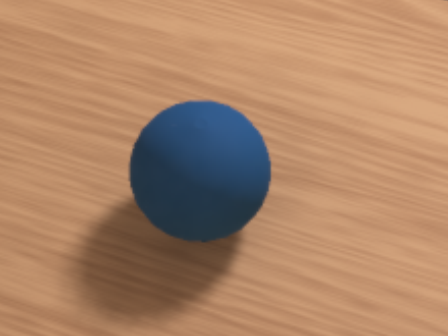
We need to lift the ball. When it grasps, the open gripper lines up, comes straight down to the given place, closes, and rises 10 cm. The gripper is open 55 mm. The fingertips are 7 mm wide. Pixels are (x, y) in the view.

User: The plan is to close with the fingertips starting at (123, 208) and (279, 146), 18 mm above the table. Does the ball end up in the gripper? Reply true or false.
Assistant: true
